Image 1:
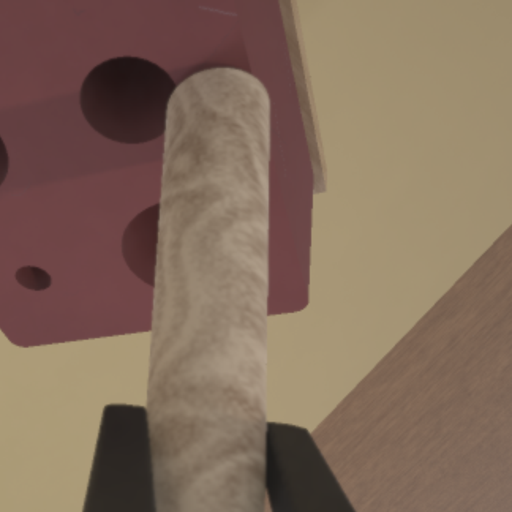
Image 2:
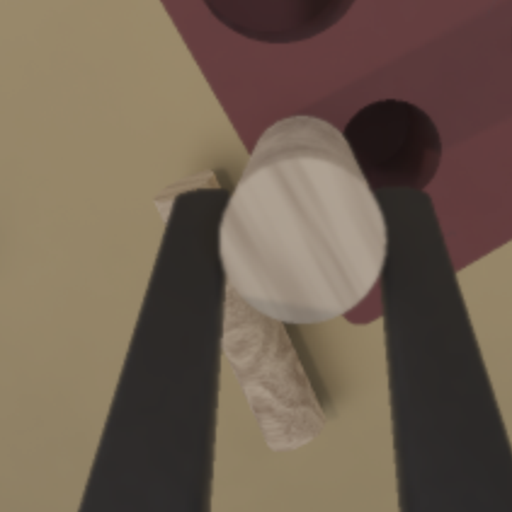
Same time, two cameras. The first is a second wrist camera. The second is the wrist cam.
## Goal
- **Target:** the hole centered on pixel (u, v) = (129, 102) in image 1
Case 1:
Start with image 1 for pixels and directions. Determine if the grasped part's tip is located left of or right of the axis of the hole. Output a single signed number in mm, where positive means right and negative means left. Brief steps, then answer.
Tip at (217, 110), hole at (129, 102)
Gap along the axis ≈ 1.1 mm
Pushed straight in, it lands at (218, 106)
Its miss has a component of 88.6 px right
Scale that way ≈ 5.15 px/mm
Offset = 88.6 / 5.15 = 17.2 mm
Answer: 17.2

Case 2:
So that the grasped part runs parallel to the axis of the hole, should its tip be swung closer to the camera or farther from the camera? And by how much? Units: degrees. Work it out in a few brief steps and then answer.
Tip at (217, 110)
50 mm back along its center line: (208, 336)
If it were straight, that would be at (193, 321)
The difference has a component of 14.1 px farther from the camera
At about 3.65 px/mm, that's 14.1 / 3.65 = 3.9 mm
Its tail end leans asin(3.9 / 50) = 4° that way, so its tip points closer to the camera
Answer: 4 degrees farther

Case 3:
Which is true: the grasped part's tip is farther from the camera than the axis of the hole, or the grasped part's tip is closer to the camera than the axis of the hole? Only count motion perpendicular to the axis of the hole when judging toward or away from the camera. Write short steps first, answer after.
Image 1: tip at (217, 110), hole at (129, 102)
Image 2: tip at (302, 167), hole at (390, 150)
Let g be the gap along the axis, d the offset away from image 1's camera, and s the offset to the right in image 1
s ≈ 17.2 mm
In image 1 it looks -1.4 mm out along the axis: 0.63 g + 0.77 d - 0.06 s = -1.4
In image 2 it looks -9.0 mm out along the axis: 0.21 g - 0.78 d - 0.59 s = -9.0
Solving: g = 0.9 mm, d = -1.2 mm
Answer: Closer
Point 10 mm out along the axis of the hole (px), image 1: (122, 139)
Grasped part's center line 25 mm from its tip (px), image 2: (302, 182)
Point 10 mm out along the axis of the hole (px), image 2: (398, 159)
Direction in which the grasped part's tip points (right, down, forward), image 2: [0.00, 0.05, 1.00]
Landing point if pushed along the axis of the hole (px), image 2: (301, 166)

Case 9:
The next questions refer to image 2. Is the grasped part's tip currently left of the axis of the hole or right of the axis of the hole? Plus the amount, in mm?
17.0 mm left

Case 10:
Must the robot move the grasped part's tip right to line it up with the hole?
Yes
